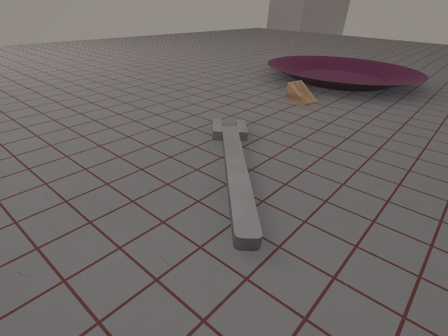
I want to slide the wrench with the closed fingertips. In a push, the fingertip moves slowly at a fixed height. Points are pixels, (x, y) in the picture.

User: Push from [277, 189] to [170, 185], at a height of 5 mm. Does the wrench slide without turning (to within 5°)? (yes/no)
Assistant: no
